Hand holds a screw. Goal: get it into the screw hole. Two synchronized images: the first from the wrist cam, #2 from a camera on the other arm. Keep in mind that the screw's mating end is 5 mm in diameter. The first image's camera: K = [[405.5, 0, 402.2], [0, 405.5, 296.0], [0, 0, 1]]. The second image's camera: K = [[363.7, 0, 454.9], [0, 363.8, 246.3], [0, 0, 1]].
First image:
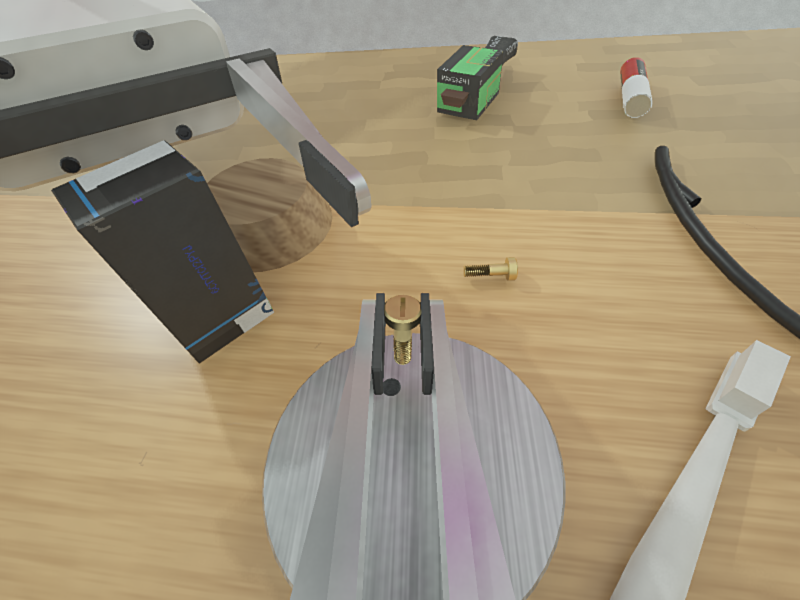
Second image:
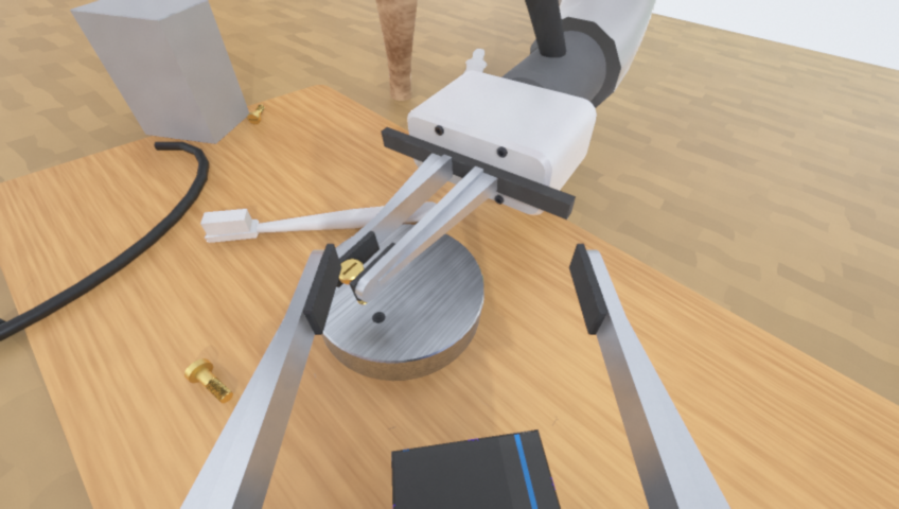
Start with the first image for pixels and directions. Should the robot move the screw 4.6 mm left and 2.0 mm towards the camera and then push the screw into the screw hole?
No. Tilt the screw's upper end 4.5° left and 5.1° towards the camera, pivoting on its tip. Then make that move, and slide it straight in.
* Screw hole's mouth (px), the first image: (391, 387)
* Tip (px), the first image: (402, 357)
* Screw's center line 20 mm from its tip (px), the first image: (402, 309)
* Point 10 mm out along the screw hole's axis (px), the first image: (388, 370)
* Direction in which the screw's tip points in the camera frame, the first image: [0.00, 0.70, 0.71]
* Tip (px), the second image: (363, 299)
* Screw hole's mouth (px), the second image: (378, 317)
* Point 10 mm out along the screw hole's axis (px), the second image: (376, 304)
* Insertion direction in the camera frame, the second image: [-0.06, 0.68, 0.73]
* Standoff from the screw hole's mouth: 12.3 mm
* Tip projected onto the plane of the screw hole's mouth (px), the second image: (367, 316)
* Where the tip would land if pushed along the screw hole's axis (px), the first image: (405, 378)

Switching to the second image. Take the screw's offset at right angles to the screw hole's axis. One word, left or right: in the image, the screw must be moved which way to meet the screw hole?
right

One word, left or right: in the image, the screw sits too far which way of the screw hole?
left
